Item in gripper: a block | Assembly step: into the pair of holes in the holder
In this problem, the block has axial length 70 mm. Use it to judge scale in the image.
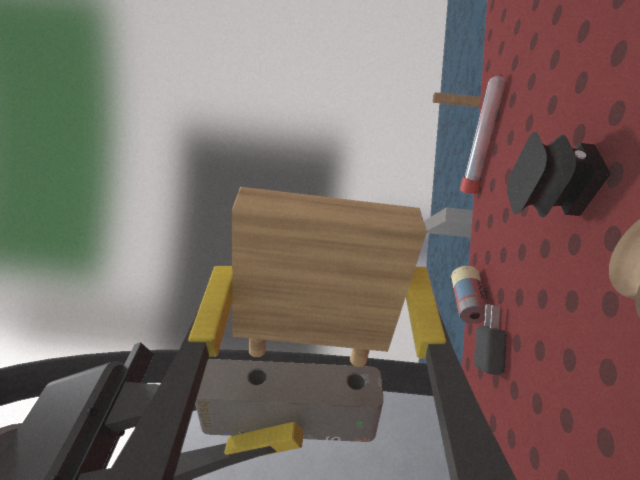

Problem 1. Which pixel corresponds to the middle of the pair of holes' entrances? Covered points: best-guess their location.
[306, 378]

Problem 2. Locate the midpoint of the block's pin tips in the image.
[307, 356]

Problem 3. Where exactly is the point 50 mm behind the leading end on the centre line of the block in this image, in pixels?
[323, 258]

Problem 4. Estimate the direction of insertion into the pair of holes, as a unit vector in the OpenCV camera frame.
[-0.04, 0.81, 0.59]

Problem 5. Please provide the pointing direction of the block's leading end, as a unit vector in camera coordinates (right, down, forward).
[-0.12, 0.80, 0.59]

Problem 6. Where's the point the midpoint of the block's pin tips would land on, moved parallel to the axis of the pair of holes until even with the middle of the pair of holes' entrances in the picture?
[307, 373]

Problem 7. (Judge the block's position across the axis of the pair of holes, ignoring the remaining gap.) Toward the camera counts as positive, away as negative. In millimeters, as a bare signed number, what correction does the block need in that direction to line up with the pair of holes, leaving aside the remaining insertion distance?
2.7

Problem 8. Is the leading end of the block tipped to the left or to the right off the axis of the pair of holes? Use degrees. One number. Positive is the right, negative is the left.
-4

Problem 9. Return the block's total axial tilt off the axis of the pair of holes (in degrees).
4°
